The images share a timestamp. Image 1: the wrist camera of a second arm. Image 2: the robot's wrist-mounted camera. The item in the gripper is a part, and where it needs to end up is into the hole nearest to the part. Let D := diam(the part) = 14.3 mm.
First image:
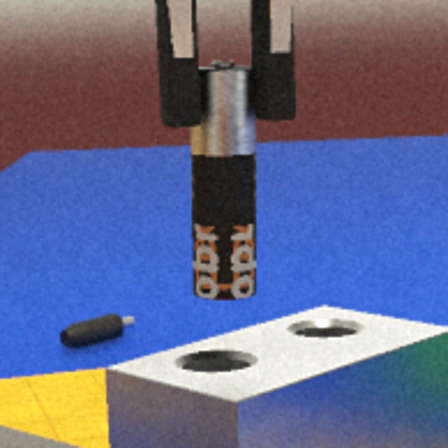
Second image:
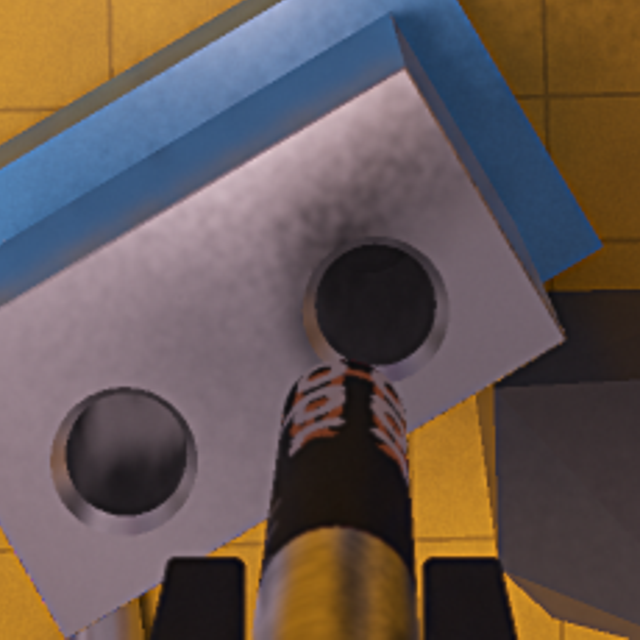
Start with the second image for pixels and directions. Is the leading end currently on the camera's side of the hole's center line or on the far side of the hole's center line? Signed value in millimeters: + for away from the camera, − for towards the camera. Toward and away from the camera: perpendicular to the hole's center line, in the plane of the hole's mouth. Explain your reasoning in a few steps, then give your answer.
The second image: leading end at (343, 420), hole at (376, 310)
The first image: leading end at (224, 294), hole at (216, 360)
Let g be the gap along the axis, d the offset away from the second image's camera, and s the offset to the right in the second image
s ≈ -4.5 mm
In the second image it looks 11.3 mm out along the axis: 0.39 g + 0.92 d + 0.03 s = 11.3
In the first image it looks 15.0 mm out along the axis: 0.96 g + 0.25 d - 0.08 s = 15.0
Solving: g = 13.5 mm, d = 6.7 mm
Final answer: 6.7

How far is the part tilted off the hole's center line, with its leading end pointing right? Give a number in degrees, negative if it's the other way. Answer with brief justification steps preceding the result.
Leading end at (343, 420)
30 mm back along its center line: (337, 596)
If it were straight, that would be at (346, 597)
The difference has a component of 8.4 px left
At about 11.19 px/mm, that's 8.4 / 11.19 = 0.8 mm
Its back end leans asin(0.8 / 30) = 2° that way, so its leading end points right
Final answer: 2

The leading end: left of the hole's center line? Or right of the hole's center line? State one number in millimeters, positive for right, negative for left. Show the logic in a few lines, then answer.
Leading end at (343, 420), hole at (376, 310)
Gap along the axis ≈ 13.4 mm
Pushed straight in, it lands at (343, 364)
Its miss has a component of 35.4 px left
Scale that way ≈ 7.81 px/mm
Offset = 35.4 / 7.81 = 4.5 mm
Final answer: -4.5
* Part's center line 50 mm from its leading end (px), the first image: (222, 67)
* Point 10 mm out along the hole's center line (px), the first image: (214, 317)
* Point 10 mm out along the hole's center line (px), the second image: (379, 346)
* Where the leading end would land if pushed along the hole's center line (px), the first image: (226, 351)
